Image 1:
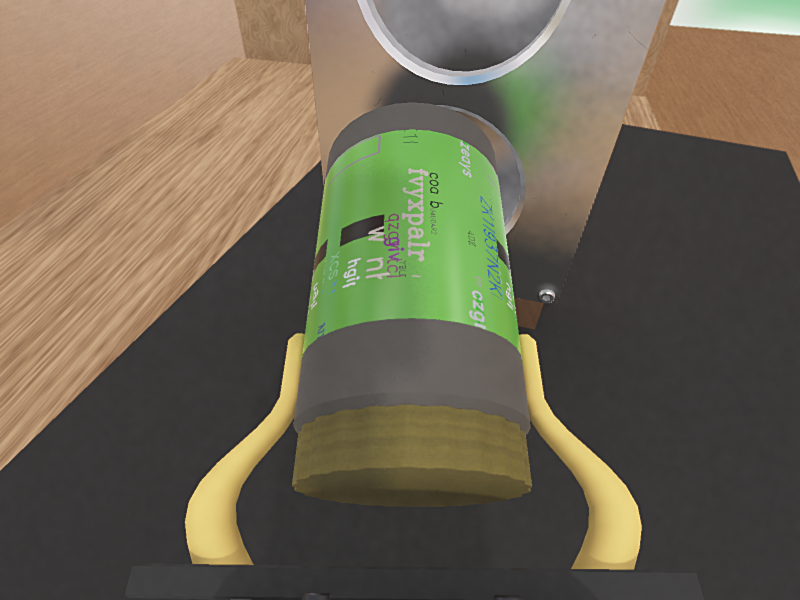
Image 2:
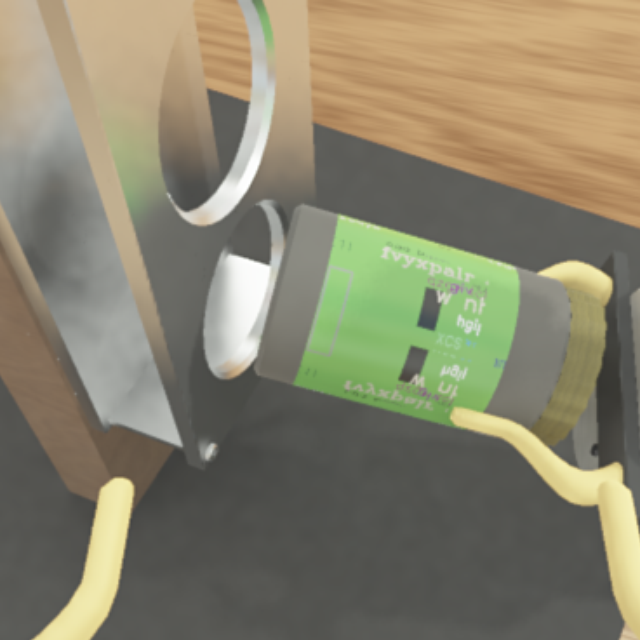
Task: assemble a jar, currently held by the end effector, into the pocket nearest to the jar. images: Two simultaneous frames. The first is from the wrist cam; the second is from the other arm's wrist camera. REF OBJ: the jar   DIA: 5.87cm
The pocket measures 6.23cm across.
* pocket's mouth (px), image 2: (250, 291)

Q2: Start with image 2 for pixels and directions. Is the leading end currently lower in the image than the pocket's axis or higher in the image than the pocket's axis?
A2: higher
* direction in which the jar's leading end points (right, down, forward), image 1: [0.01, -0.86, 0.52]
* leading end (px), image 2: (273, 289)

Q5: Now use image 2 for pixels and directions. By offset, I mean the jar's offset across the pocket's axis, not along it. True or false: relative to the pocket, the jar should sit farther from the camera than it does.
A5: True
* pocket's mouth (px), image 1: (439, 189)
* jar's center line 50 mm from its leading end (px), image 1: (411, 291)

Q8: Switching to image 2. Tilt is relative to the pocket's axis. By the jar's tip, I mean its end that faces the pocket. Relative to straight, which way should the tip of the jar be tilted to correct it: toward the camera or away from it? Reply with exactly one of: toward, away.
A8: away
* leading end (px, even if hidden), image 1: (411, 170)
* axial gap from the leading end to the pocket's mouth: 0.0146 m
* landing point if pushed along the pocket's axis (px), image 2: (235, 277)
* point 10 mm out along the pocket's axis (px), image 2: (275, 299)
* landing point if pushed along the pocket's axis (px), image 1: (421, 151)
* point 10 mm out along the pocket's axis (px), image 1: (433, 202)
